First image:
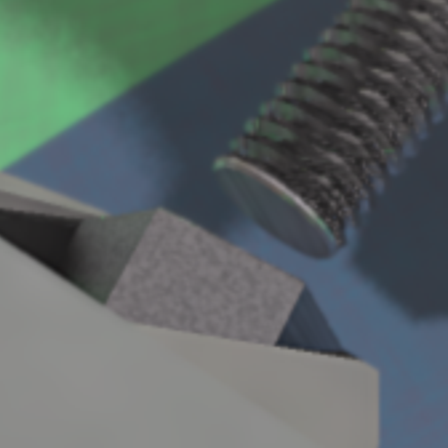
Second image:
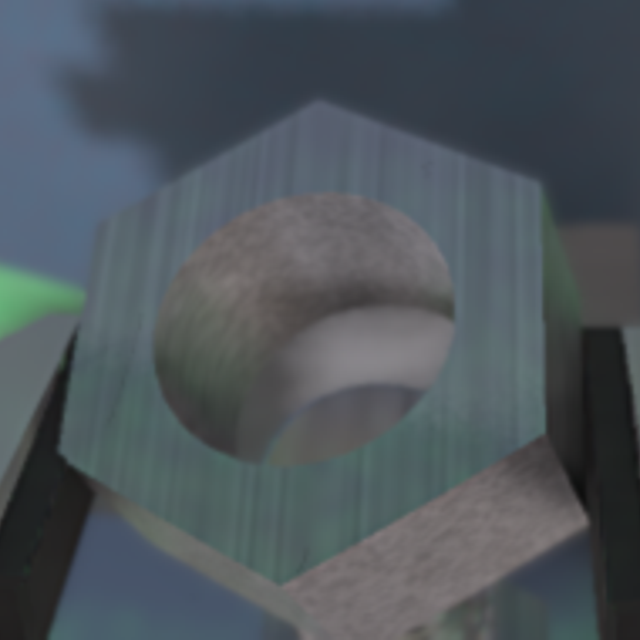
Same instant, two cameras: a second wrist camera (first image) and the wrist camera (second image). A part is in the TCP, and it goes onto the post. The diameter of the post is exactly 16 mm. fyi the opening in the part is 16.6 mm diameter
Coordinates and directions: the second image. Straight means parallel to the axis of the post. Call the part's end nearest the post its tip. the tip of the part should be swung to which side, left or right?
left
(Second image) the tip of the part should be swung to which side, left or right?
left
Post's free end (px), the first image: (271, 214)
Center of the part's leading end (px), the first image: (215, 284)
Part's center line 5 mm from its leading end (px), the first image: (193, 327)
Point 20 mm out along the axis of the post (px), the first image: (149, 369)
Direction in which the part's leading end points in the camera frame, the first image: [0.42, -0.86, 0.28]
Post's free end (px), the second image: (377, 483)
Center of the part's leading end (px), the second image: (369, 426)
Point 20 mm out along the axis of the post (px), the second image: (359, 344)
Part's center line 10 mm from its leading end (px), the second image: (320, 353)
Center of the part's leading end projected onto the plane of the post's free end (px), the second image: (377, 484)
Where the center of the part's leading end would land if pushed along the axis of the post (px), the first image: (271, 214)
